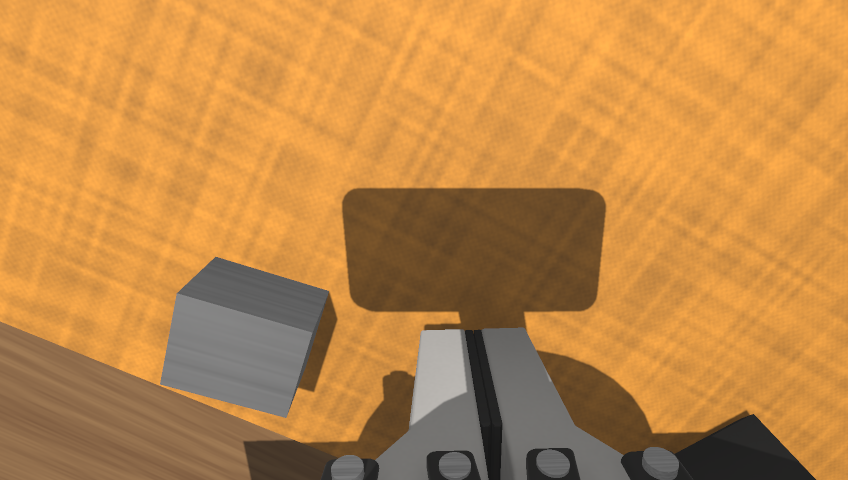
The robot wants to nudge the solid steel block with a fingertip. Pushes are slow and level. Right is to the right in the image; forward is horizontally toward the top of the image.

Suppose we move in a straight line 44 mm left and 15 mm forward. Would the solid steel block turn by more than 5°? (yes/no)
yes

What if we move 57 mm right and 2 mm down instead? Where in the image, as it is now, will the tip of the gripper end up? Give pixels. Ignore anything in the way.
(714, 358)

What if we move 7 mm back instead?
(471, 390)

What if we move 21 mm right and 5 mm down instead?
(557, 350)

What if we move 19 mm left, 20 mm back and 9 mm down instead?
(395, 410)
